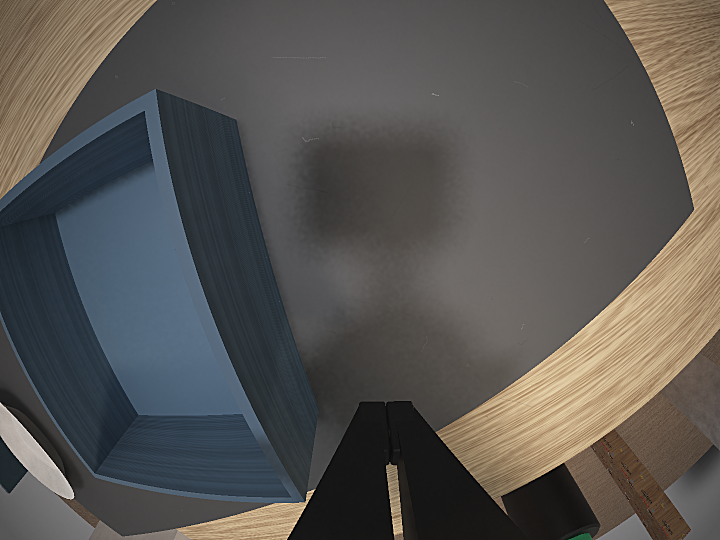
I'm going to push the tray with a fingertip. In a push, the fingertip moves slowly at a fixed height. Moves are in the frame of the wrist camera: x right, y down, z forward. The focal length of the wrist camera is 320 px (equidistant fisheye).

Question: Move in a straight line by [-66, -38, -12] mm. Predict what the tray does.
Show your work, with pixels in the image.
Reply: The push goes from [385, 408] to [176, 298].
In the image, it goes mostly left.
The center of mass is at [139, 324]. Projected to the push's height, it's at [116, 343].
The push's line passes above the center of mass.
Pushing left, above the center of mass, turns it counterclockwise.
Answer: It slides, and turns counterclockwise by about 15° (seen from above).

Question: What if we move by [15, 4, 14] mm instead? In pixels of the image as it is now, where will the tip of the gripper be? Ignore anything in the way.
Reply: [420, 402]

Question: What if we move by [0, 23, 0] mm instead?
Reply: [383, 464]

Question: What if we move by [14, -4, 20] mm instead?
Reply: [417, 377]

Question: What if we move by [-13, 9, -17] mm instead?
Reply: [344, 458]

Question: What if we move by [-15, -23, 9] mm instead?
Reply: [340, 336]
